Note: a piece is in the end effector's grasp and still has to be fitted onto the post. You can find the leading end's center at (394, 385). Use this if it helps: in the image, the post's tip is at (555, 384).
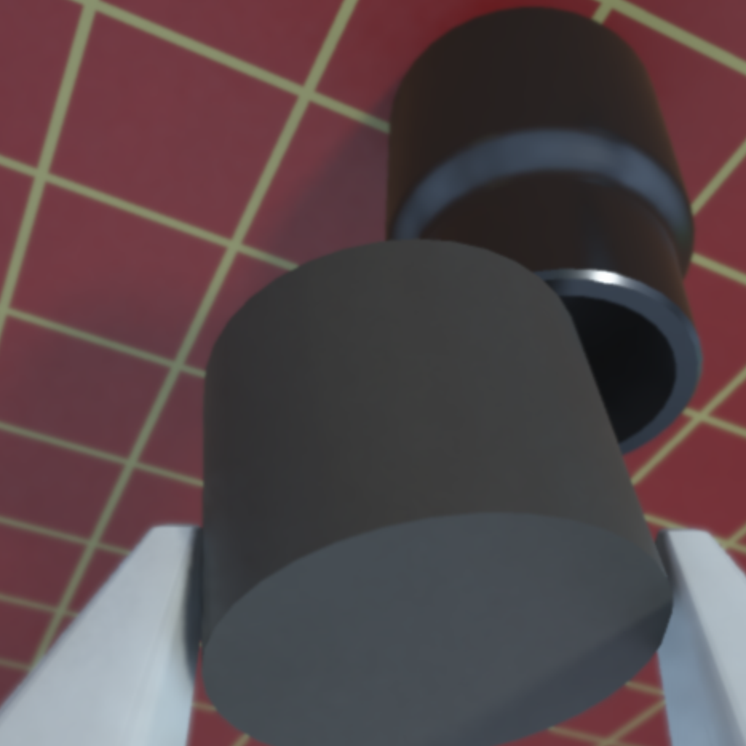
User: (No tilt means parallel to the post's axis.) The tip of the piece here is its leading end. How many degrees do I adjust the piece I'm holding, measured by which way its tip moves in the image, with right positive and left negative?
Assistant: 8°
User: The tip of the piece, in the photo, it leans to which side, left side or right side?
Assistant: left
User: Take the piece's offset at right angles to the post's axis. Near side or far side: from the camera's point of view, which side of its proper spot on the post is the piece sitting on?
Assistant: Near side
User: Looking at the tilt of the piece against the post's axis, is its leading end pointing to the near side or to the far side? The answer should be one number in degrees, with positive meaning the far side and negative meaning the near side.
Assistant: -1
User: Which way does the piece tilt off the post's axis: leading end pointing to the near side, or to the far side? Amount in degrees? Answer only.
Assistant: 1 degree to the near side
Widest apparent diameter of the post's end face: 282 px
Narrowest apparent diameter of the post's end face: 191 px
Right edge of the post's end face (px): (696, 376)
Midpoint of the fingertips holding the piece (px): (429, 549)
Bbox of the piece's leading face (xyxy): [204, 238, 576, 500]
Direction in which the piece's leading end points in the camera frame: [-0.14, -0.69, 0.71]
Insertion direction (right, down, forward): [0.00, -0.69, 0.72]
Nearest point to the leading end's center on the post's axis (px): (563, 446)
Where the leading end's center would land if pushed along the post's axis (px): (395, 323)
